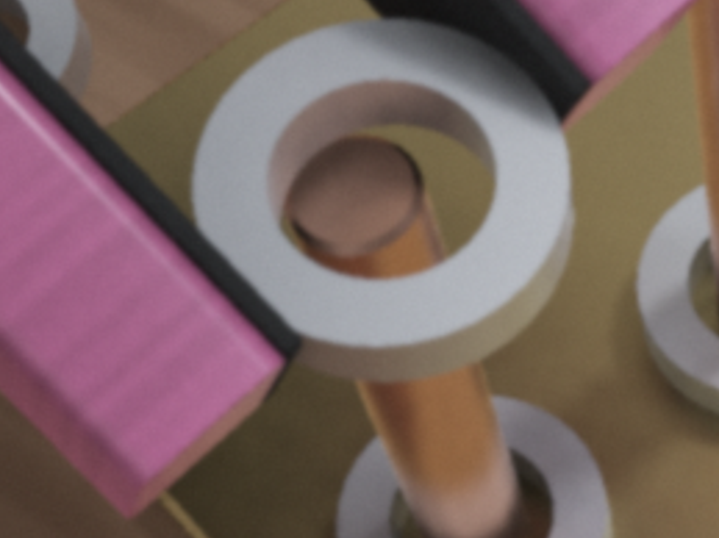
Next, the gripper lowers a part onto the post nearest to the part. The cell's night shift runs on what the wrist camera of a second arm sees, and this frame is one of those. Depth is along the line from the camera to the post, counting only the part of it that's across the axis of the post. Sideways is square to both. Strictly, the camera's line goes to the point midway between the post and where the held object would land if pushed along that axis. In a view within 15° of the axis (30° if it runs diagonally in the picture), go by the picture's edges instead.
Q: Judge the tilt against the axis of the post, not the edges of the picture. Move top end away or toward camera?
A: away
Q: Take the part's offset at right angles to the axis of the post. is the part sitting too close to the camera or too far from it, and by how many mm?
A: too close to the camera, 4.0 mm
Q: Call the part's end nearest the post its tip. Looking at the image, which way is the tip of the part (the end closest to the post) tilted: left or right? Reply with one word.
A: left
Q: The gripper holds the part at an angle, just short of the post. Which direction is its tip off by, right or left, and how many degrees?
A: Left, 3 degrees
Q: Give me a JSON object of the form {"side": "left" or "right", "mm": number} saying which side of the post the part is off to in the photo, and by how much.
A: {"side": "right", "mm": 1.8}
